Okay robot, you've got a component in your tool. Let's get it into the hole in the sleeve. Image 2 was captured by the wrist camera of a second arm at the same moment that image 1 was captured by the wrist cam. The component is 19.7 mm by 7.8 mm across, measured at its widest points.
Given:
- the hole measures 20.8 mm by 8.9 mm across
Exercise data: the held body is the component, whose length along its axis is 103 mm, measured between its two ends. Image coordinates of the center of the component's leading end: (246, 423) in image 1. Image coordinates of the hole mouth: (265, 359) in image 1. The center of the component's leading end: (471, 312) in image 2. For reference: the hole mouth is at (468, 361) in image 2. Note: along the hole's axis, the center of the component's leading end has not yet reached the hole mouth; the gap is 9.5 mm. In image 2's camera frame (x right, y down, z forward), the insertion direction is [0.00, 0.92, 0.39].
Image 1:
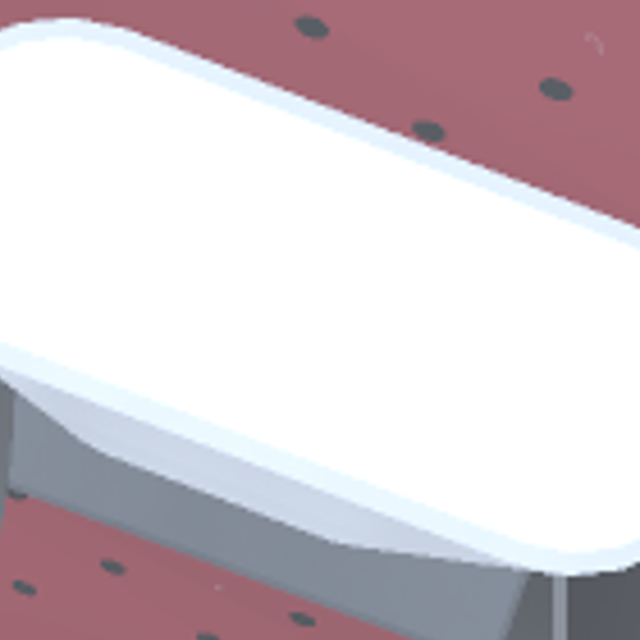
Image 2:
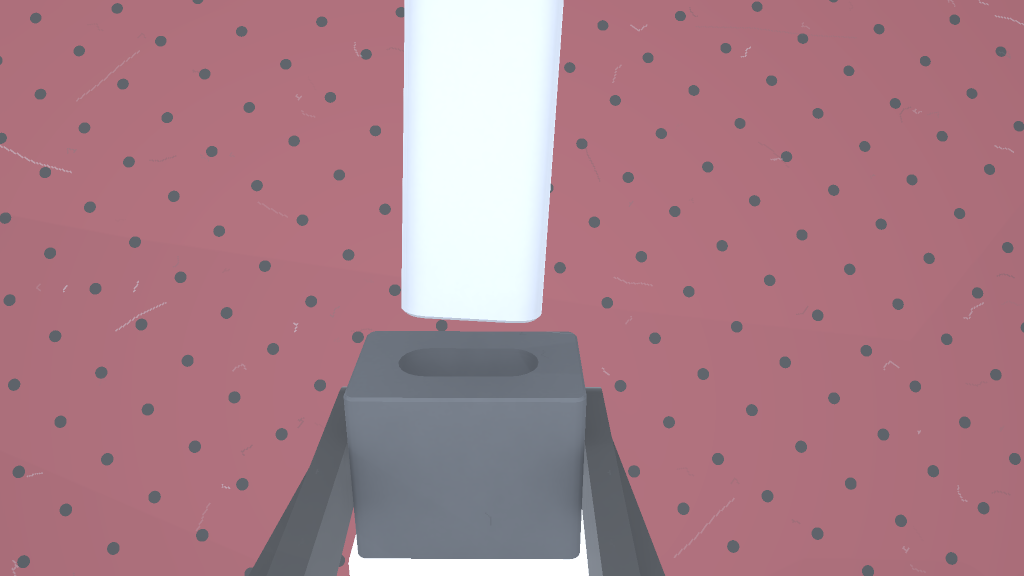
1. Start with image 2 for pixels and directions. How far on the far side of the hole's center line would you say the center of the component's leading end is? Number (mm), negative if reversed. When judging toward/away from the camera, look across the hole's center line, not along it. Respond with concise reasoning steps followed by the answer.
Tip at (471, 312), hole at (468, 361)
Gap along the axis ≈ 9.5 mm
Pushed straight in, it lands at (472, 371)
Its miss has a component of 9.8 px towards the camera
Scale that way ≈ 3.25 px/mm
Offset = 9.8 / 3.25 = 3.0 mm
Final answer: -3.0

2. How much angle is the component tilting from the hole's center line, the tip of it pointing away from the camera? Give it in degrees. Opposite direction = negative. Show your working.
If it were straight, the component would be seen about 66° from end-on
It's seen about 70° from end-on
Its back end leans 70 - 66 = 4° away from the camera, so its tip points towards the camera
Final answer: -4

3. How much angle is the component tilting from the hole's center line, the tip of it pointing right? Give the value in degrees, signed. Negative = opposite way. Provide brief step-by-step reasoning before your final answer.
Tip at (471, 312)
30 mm back along its center line: (480, 93)
If it were straight, that would be at (466, 95)
The difference has a component of 13.6 px right
At about 7.87 px/mm, that's 13.6 / 7.87 = 1.7 mm
Its back end leans asin(1.7 / 30) = 3° that way, so its tip points left
Final answer: -3

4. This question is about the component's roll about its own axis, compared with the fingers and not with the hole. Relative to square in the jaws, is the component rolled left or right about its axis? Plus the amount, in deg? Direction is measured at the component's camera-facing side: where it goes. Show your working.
Across its tip, its midline runs from (405, 308) to (536, 315)
Square in the fingers, that would run from (406, 316) to (532, 307)
So it's rolled about 20° left
Final answer: 20° left

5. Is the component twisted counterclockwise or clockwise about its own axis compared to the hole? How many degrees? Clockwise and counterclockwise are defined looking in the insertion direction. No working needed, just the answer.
1° clockwise
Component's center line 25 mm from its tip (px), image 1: (255, 407)
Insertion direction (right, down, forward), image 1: [-0.02, 0.13, 0.99]
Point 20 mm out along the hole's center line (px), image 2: (465, 234)
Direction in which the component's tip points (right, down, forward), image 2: [-0.05, 0.95, 0.32]
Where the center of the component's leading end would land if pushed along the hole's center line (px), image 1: (257, 418)

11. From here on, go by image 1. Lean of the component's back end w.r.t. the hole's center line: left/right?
Right

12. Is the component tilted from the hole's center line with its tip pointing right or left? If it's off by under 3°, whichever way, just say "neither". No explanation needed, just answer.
Left
